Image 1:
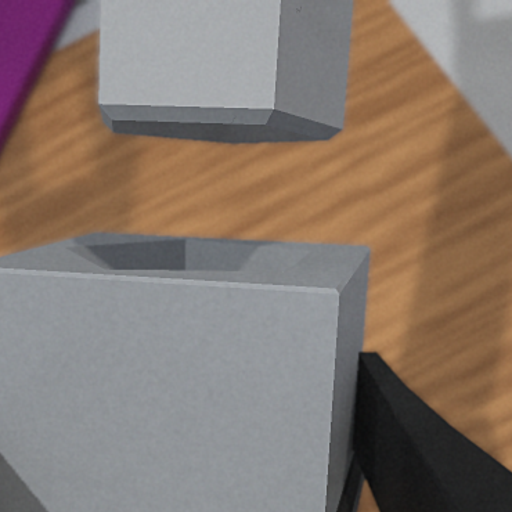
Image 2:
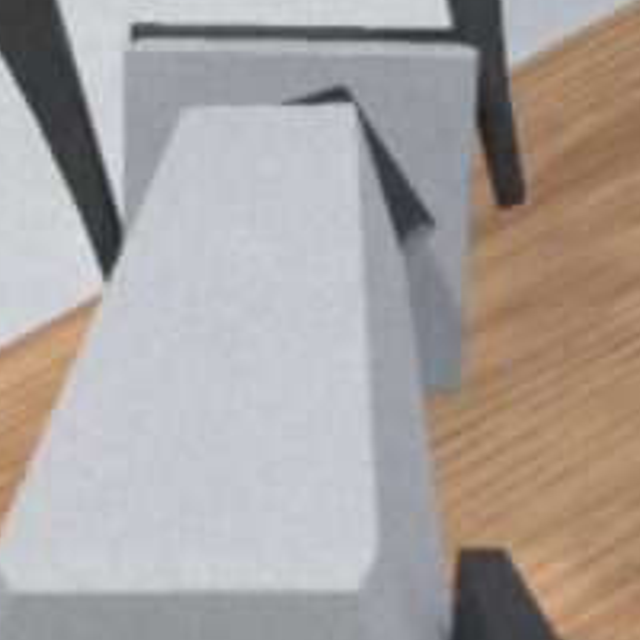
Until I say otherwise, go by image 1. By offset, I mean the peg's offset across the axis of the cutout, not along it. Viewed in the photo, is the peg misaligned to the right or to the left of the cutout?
Right

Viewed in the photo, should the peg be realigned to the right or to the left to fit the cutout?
Left

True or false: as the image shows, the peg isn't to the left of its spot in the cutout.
True

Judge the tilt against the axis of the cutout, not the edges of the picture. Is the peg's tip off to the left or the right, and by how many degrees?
The left, 1.8°

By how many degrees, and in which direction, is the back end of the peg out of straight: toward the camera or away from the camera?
4.9°, away from the camera

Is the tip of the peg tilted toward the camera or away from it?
toward

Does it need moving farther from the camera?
Yes.

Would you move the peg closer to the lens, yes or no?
No
